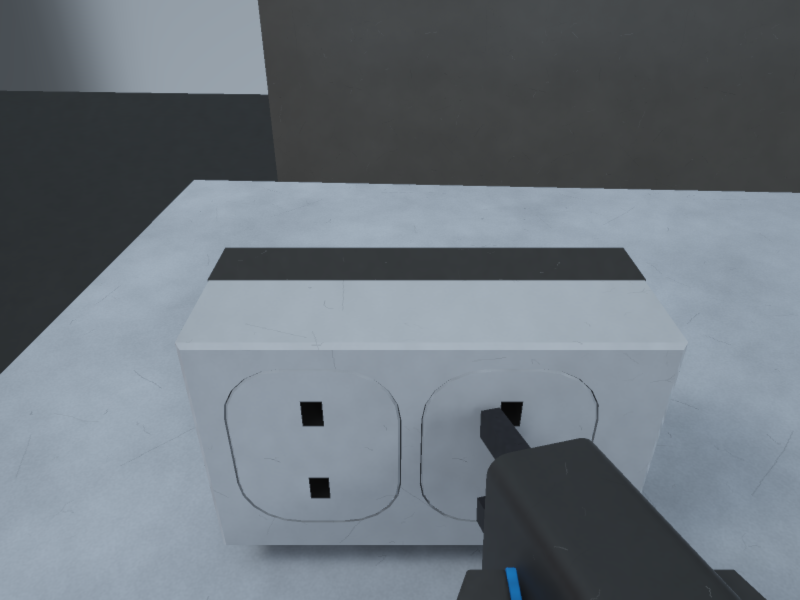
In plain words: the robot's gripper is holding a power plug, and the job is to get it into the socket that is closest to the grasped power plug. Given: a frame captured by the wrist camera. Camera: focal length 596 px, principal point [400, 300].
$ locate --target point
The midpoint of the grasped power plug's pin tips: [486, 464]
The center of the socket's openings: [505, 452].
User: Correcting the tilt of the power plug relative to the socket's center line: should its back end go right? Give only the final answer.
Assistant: No

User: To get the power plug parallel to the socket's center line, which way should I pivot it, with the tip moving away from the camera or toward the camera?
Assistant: Toward

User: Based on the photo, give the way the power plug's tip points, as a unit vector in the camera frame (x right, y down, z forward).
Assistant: [-0.27, -0.38, 0.88]

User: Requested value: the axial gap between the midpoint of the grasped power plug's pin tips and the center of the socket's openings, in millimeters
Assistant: 3.3

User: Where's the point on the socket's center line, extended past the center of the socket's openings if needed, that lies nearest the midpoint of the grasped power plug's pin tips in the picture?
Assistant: [508, 464]

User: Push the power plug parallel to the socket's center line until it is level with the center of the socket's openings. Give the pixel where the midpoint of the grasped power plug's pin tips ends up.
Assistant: [484, 452]

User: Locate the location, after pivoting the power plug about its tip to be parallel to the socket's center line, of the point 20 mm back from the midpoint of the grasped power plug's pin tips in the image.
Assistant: [500, 548]
